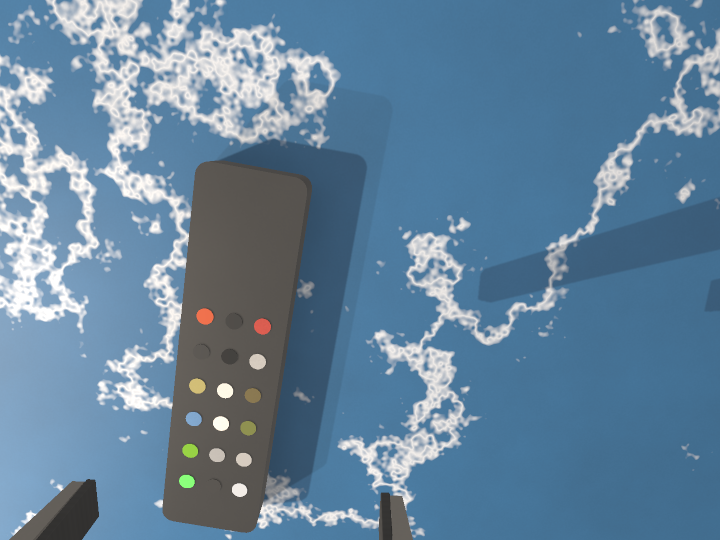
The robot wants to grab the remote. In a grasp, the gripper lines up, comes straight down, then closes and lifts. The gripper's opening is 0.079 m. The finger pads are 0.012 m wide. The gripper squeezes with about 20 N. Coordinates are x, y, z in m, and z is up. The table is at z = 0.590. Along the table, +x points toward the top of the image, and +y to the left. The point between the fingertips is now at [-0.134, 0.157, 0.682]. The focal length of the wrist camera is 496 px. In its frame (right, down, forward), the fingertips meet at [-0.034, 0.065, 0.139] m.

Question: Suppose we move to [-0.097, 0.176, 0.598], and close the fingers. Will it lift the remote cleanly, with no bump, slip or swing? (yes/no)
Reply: yes

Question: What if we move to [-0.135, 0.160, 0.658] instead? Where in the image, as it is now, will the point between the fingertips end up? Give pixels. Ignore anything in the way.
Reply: [249, 455]
